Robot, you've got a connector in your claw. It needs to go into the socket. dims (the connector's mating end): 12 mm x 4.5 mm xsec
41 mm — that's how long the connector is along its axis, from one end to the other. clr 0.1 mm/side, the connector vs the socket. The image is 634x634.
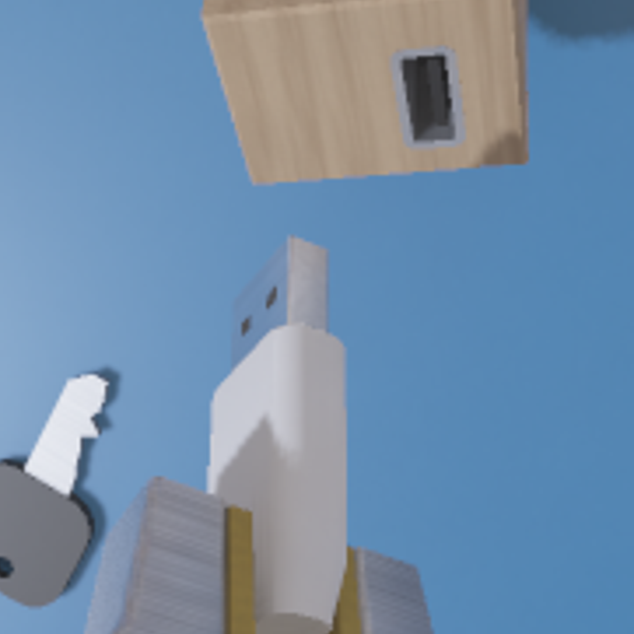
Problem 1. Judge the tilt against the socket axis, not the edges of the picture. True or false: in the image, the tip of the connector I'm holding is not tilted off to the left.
False
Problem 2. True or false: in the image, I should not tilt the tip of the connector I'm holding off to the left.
True
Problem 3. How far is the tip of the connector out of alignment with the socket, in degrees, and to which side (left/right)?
4 degrees, left
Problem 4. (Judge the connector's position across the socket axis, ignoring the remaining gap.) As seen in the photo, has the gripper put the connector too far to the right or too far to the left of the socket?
It has put it too far to the left.
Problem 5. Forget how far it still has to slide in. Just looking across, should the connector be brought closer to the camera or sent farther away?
closer
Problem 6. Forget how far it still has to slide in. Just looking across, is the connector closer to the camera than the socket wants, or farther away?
farther away
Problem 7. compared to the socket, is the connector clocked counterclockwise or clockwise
clockwise
